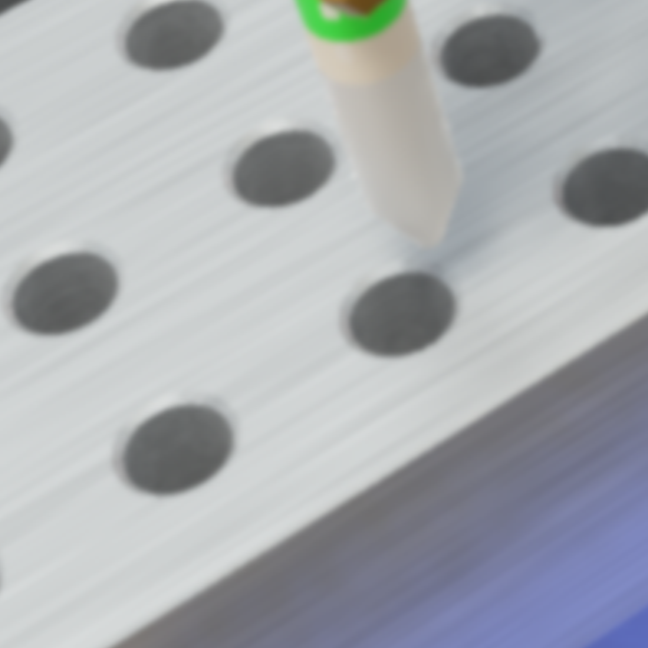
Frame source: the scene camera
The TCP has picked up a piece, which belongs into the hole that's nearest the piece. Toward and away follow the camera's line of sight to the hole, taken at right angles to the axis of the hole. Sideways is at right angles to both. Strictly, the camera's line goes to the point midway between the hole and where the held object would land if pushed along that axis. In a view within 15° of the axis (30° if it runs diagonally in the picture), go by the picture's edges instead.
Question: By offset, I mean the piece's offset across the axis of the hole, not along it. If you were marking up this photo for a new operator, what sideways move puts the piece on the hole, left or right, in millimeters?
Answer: Left, 6 mm
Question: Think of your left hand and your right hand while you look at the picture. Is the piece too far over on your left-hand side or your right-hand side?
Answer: It's too far over on the right-hand side.
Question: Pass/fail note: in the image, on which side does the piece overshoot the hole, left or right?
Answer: Right
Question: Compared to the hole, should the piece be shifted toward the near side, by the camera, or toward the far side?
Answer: Toward the near side, 3 mm.
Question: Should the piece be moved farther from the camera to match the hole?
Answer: No
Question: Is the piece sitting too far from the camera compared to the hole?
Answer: Yes
